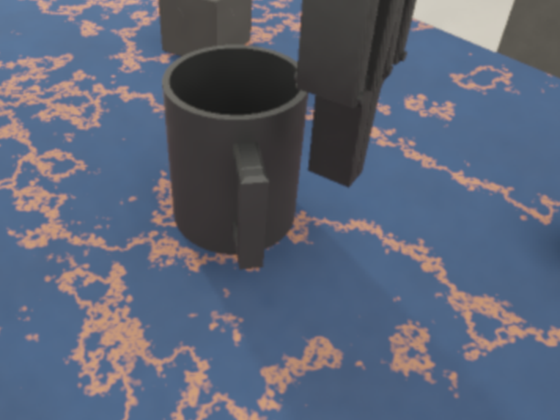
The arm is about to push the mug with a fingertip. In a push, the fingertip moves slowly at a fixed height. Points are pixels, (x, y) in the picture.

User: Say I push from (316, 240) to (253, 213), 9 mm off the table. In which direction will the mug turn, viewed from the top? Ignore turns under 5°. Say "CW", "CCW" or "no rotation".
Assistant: no rotation
